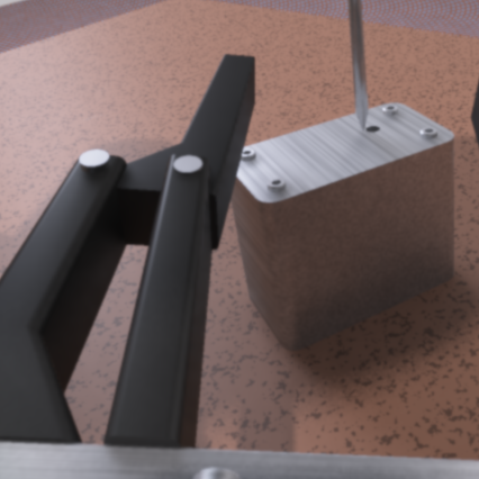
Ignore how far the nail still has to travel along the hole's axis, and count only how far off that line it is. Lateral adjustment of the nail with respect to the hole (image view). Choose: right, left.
Right
